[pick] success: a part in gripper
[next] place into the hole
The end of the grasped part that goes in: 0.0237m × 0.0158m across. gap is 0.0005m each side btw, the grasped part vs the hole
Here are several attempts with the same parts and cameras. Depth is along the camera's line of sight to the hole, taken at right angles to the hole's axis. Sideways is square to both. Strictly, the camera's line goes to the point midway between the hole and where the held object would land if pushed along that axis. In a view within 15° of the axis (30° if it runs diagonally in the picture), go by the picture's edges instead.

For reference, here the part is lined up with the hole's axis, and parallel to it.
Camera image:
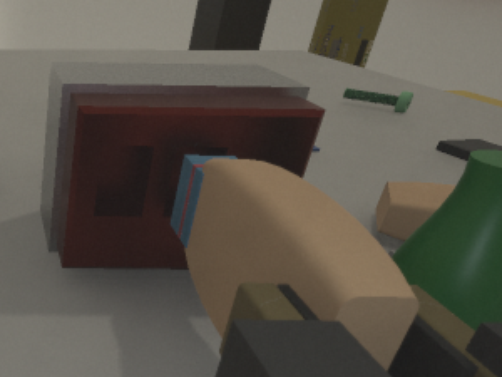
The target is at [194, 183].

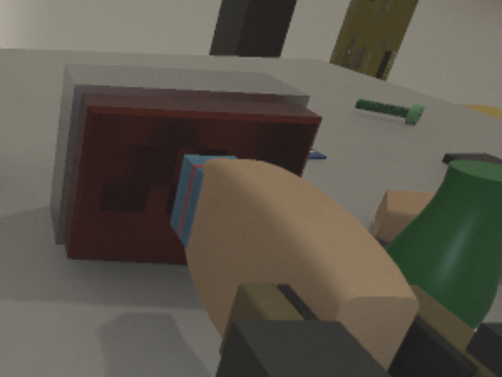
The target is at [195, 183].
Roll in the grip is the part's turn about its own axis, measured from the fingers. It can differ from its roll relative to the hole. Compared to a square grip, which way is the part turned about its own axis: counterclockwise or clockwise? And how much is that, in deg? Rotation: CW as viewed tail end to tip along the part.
0 degrees
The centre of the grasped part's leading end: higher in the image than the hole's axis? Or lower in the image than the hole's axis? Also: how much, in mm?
higher, 3.8 mm
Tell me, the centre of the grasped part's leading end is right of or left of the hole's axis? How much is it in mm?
left, 3.7 mm
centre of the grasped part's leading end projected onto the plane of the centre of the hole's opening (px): [186, 172]

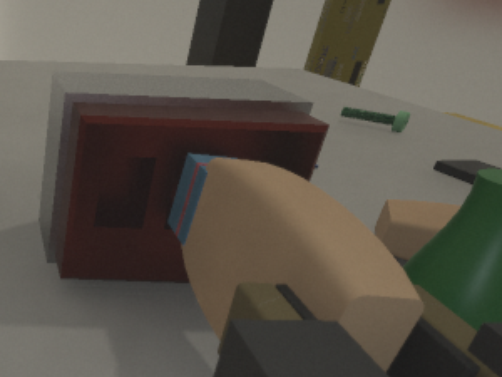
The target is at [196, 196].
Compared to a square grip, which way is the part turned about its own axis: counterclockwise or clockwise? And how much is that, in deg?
clockwise, 5 degrees
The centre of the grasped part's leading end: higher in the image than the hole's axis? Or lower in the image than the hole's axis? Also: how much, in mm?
higher, 2.8 mm
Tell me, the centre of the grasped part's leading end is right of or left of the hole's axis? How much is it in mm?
right, 0.2 mm
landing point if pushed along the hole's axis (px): [198, 188]

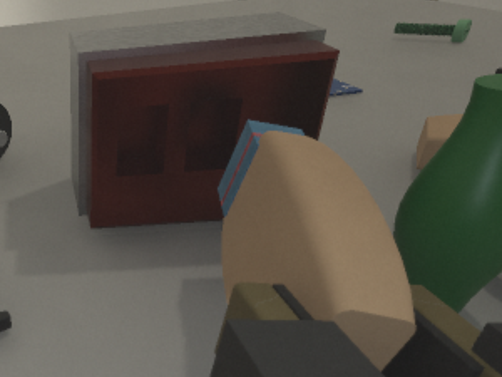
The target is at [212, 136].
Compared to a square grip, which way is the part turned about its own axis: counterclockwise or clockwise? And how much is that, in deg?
clockwise, 5 degrees
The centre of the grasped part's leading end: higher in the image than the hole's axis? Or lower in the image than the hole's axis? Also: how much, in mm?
higher, 0.7 mm
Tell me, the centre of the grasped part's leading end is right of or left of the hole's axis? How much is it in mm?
right, 7.2 mm
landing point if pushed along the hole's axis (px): [233, 134]

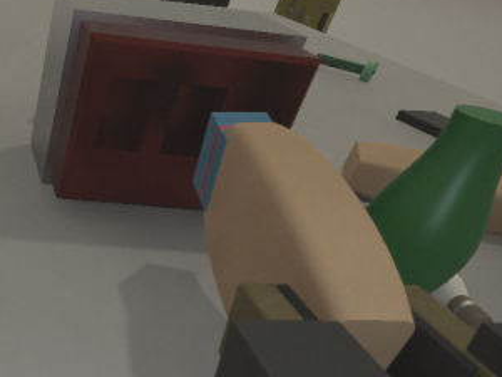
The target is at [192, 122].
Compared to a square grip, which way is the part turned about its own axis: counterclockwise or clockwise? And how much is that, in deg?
counterclockwise, 2 degrees
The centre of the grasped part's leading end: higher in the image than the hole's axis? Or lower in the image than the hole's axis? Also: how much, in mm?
higher, 1.3 mm
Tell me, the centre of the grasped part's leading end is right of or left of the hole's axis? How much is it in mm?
right, 2.1 mm
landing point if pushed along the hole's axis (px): [199, 118]

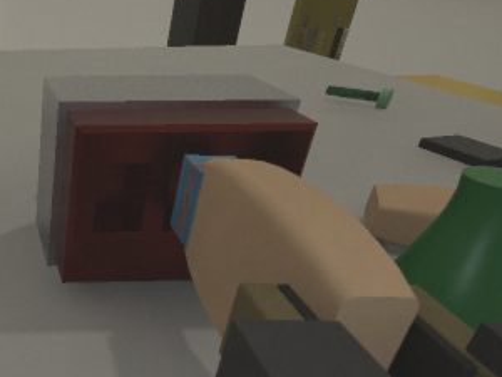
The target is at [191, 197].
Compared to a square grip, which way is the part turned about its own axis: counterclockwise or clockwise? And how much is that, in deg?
0 degrees
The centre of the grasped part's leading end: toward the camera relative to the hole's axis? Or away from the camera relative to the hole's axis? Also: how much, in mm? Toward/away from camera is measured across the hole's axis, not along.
toward, 3.5 mm
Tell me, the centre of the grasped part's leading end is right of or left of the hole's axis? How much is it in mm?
right, 3.6 mm
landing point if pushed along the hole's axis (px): [194, 183]

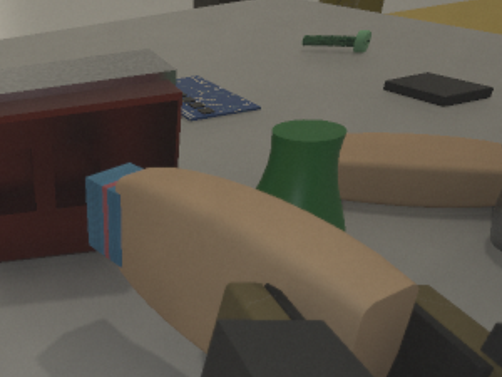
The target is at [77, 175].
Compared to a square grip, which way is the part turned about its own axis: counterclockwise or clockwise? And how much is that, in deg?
counterclockwise, 10 degrees
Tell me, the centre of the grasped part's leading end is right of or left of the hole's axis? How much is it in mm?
right, 5.7 mm
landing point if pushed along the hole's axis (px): [92, 169]

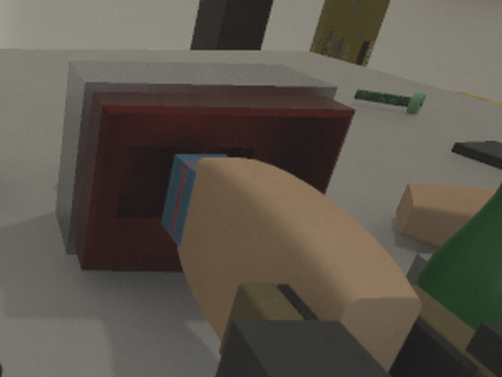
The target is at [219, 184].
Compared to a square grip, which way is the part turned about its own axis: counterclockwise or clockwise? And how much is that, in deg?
0 degrees
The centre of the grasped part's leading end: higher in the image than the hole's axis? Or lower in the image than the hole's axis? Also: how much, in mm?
lower, 0.5 mm
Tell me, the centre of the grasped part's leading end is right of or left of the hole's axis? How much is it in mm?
left, 10.0 mm
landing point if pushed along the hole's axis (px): [189, 186]
